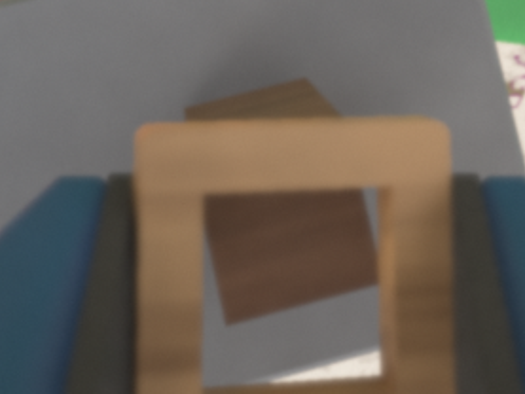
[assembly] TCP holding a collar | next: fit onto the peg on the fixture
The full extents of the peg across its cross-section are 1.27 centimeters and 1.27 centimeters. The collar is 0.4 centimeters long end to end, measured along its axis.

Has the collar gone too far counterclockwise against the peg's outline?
No
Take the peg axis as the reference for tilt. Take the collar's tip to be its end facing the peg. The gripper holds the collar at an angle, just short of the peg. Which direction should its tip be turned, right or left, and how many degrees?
Right, 7.4 degrees
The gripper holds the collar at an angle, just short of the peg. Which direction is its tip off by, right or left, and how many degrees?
Left, 7.4 degrees
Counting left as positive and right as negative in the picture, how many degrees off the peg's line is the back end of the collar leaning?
-7.4°
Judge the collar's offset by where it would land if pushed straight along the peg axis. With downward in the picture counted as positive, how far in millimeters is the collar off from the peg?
+2.9 mm
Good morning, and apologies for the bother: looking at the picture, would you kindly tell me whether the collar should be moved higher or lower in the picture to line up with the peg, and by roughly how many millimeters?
Higher, by 2.9 mm
